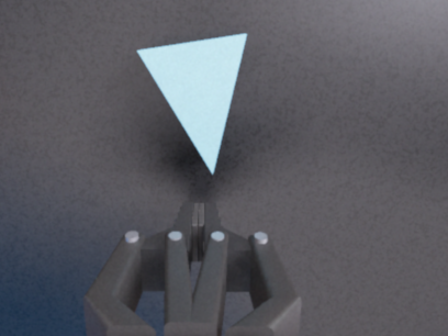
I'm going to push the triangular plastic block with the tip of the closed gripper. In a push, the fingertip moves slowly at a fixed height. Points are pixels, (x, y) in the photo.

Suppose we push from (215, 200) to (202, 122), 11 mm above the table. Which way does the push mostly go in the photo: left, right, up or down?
up

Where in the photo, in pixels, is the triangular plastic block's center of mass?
(200, 85)

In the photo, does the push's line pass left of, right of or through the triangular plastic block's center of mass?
Through it

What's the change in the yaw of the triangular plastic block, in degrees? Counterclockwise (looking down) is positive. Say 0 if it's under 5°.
0
